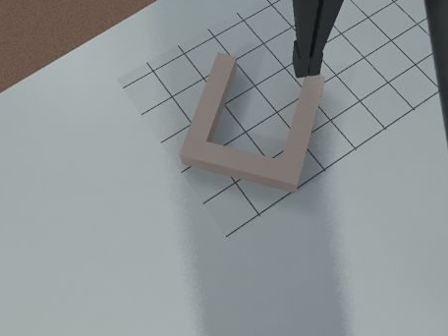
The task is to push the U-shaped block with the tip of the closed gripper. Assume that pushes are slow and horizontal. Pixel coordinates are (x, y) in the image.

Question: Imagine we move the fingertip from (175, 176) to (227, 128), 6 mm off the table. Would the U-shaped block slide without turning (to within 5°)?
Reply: No
